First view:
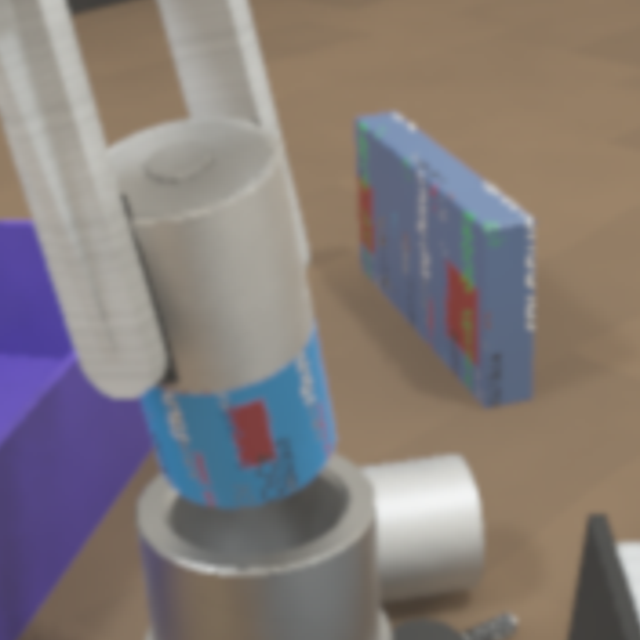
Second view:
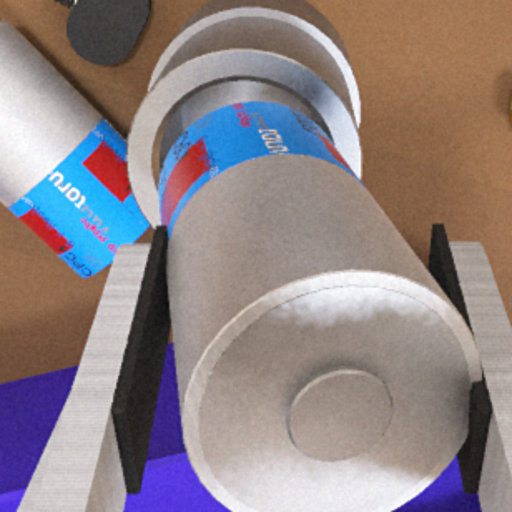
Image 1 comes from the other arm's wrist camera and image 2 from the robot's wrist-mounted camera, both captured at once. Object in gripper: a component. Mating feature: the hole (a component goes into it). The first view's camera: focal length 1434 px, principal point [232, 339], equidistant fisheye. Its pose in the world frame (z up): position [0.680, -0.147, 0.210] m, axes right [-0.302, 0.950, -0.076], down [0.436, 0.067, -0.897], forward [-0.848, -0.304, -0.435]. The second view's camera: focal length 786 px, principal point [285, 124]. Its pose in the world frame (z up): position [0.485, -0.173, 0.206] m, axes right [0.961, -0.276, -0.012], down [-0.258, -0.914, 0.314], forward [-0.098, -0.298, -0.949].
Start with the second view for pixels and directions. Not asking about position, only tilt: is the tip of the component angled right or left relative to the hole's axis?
left
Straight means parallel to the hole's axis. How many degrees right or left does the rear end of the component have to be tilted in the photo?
12° left.
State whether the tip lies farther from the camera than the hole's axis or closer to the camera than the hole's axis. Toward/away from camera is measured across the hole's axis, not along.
closer
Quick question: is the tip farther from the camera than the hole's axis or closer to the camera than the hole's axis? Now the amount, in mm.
1.1 mm closer
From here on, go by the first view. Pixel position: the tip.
[248, 448]
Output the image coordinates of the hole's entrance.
[255, 502]
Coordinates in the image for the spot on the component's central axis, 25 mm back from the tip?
[222, 341]
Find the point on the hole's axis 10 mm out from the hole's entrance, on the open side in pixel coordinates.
[252, 457]
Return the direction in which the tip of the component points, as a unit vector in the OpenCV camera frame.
[0.19, 0.80, 0.57]
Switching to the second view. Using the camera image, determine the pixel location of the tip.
[251, 189]
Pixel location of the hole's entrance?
[244, 165]
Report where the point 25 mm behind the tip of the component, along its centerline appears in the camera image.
[276, 253]
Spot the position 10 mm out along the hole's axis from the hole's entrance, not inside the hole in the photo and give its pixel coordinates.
[240, 185]
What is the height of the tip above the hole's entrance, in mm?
13.4
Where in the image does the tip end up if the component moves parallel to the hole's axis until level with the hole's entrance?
[255, 162]
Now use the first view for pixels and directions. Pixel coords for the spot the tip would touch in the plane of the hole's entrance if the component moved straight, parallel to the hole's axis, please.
[253, 508]
